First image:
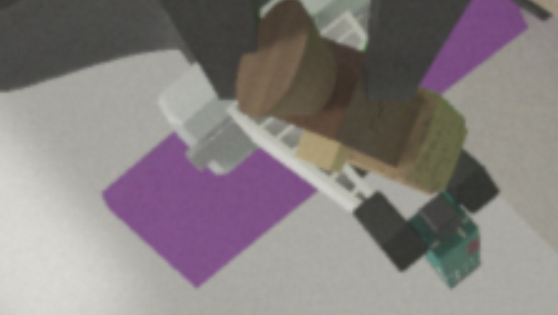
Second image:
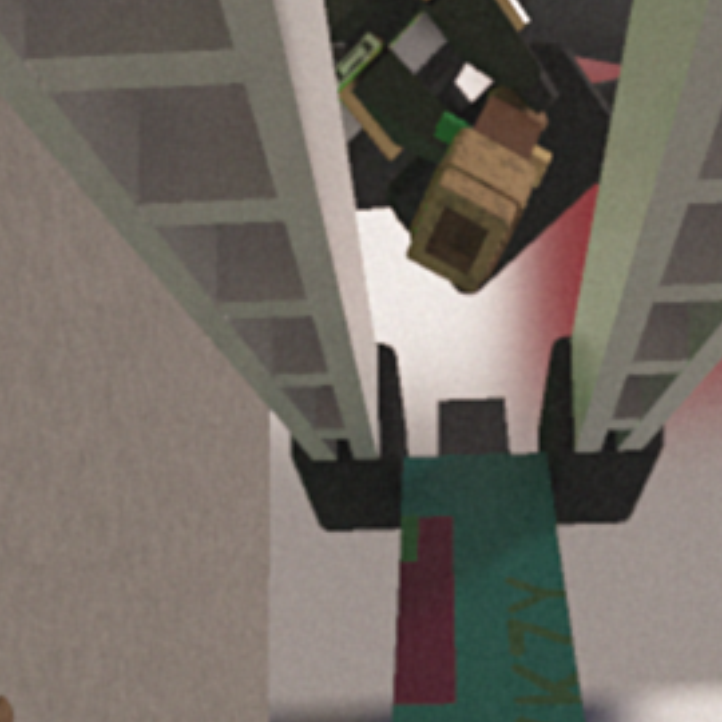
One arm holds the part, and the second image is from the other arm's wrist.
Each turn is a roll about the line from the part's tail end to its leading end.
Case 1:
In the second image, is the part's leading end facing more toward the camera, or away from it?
toward
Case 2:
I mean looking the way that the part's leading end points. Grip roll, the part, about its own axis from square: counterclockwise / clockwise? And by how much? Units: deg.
clockwise, 23°
